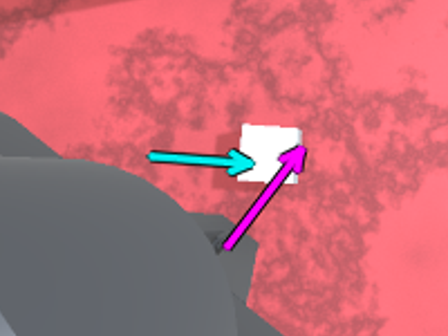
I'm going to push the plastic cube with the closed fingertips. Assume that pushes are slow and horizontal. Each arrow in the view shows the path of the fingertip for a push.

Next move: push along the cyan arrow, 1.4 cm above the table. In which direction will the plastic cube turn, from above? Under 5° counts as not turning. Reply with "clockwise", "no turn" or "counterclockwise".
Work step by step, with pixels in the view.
The push goes from (151, 156) to (249, 163).
In the view, it goes mostly right.
The center of mass is at (270, 154).
The push's line passes below the center of mass.
Pushing right, below the center of mass, turns it counterclockwise.
Answer: counterclockwise
